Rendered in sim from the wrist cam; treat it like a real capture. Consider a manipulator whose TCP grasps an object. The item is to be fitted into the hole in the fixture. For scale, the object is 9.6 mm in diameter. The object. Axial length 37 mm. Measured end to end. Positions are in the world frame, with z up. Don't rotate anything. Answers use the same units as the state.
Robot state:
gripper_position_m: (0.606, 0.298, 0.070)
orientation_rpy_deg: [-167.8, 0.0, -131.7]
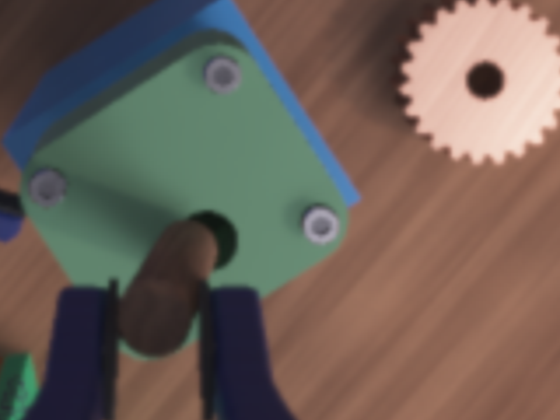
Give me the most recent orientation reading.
[-167.8, 0.0, -131.7]
